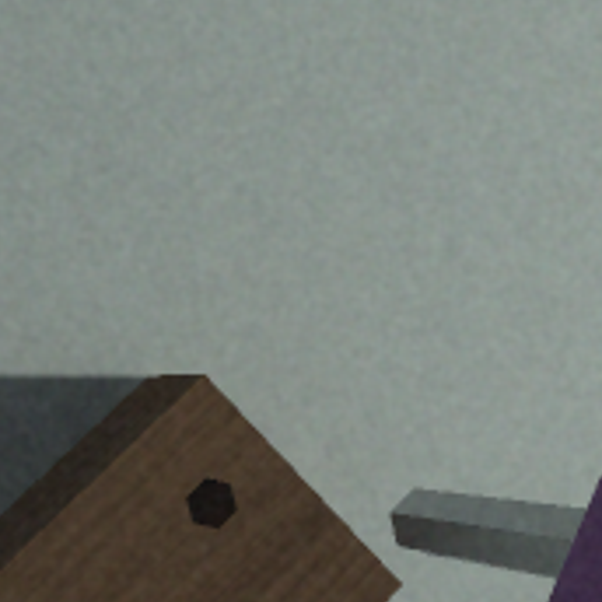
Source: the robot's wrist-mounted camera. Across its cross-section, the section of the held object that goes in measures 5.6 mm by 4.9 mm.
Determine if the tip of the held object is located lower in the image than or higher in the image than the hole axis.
Higher
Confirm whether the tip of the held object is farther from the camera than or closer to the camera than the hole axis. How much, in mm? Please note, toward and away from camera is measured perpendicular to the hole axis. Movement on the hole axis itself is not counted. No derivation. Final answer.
2.6 mm closer
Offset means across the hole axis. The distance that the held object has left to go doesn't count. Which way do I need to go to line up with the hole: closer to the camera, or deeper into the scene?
Deeper into the scene.
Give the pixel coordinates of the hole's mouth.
[211, 503]
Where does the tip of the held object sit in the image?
[419, 520]
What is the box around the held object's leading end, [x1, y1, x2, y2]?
[389, 488, 448, 552]
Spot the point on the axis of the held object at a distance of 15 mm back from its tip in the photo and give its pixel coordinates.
[494, 532]
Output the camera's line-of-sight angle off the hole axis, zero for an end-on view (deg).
16.5
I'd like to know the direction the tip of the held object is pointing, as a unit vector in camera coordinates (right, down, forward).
[-0.51, 0.01, 0.86]
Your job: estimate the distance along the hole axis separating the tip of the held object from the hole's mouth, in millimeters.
67.0
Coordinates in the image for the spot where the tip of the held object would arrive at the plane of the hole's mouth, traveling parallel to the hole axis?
[192, 485]
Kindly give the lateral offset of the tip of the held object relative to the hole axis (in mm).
3.0
